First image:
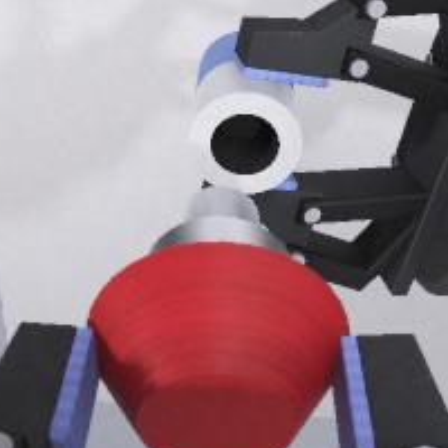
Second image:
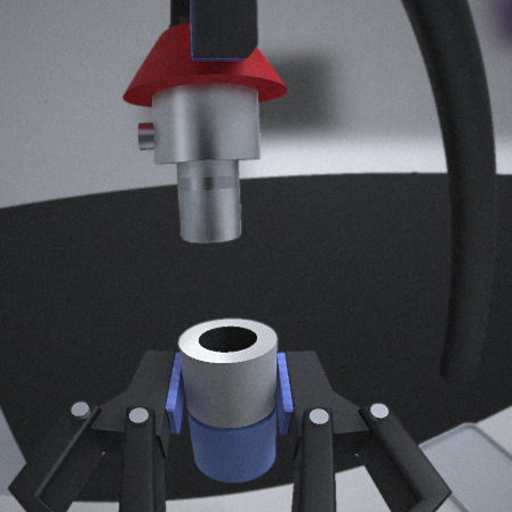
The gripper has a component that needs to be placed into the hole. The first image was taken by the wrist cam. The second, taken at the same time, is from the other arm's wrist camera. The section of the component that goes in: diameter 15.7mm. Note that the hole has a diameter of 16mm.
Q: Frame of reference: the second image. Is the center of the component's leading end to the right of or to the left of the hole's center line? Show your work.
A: Tip at x=211, y=236, hole at x=227, y=338
Gap along the axis ≈ 27.3 mm
Pushed straight in, it lands at x=217, y=331
Its miss has a component of 10.2 px left
Scale that way ≈ 3.62 px/mm
Offset = 10.2 / 3.62 = 2.8 mm
=> left

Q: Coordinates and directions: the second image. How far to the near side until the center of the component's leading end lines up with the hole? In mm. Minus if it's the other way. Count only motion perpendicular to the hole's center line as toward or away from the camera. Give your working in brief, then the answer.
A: The second image: tip at x=211, y=236, hole at x=227, y=338
The first image: tip at x=219, y=217, hole at x=244, y=145
Let g be the gap along the axis, d the offset away from the second image's camera, and s the offset to the right in the second image
s ≈ -2.8 mm
In the second image it looks 26.4 mm out along the axis: 0.89 g + 0.45 d + 0.01 s = 26.4
In the first image it looks -5.0 mm across the axis (right is positive): -0.99 d + 0.17 s = -5.0
Solving: g = 27.4 mm, d = 4.6 mm
=> 4.6

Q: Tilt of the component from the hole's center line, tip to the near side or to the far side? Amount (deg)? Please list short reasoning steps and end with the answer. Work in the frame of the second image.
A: If it were straight, the component would be seen about 80° from end-on
It's seen about 79° from end-on
Its back end leans 80 - 79 = 1° to the near side, so its tip points to the far side
=> far side, 1°

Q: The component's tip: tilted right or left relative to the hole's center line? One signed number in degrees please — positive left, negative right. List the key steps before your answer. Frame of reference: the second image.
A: Tip at x=211, y=236
30 mm back along its center line: x=205, y=121
If it were straight, that would be at x=205, y=121
The difference has a component of 0.4 px right
At about 3.96 px/mm, that's 0.4 / 3.96 = 0.1 mm
Its back end leans asin(0.1 / 30) = 0° that way
=> 0

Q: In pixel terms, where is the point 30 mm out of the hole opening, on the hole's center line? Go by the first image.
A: x=244, y=217

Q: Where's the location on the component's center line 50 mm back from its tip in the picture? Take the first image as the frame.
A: x=216, y=411

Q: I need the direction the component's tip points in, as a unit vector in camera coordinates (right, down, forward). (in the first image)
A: [-0.01, -0.48, 0.88]

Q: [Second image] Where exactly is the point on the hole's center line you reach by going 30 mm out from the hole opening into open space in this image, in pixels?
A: x=221, y=228

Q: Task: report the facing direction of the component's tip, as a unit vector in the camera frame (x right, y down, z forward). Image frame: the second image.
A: [0.04, 0.97, 0.25]

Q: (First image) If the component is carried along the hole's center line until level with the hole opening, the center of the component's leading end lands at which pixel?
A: x=223, y=152
